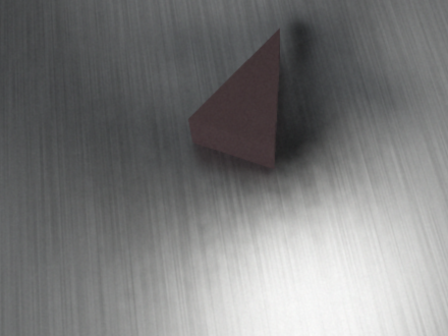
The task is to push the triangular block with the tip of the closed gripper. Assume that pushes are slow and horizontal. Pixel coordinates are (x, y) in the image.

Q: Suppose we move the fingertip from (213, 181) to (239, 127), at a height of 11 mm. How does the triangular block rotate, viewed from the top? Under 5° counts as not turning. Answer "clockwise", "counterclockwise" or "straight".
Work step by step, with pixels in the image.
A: In the image, it goes mostly up.
The center of mass is at (248, 108).
The push's line passes through the center of mass.
Pushing up, through the center of mass, slides it with almost no turn.
Answer: straight
